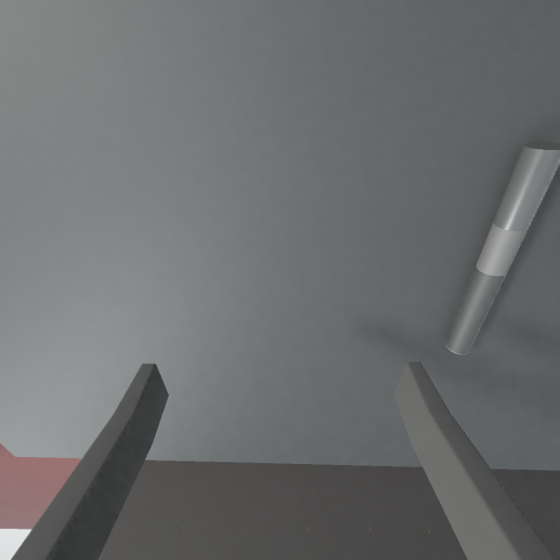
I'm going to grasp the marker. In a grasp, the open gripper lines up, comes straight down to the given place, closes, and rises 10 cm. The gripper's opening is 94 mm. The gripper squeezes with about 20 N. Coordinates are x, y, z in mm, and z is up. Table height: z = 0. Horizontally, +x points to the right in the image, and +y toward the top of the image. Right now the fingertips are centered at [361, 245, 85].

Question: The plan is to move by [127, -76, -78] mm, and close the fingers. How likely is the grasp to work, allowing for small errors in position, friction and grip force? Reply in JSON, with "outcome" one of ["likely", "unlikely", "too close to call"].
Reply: {"outcome": "likely"}

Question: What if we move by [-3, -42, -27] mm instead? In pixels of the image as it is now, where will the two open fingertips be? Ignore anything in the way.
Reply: [191, 383] and [360, 382]

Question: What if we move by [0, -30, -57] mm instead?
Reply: [204, 328] and [356, 328]

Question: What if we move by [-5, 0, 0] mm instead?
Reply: [151, 380] and [387, 379]

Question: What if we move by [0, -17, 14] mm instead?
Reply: [162, 436] and [400, 435]
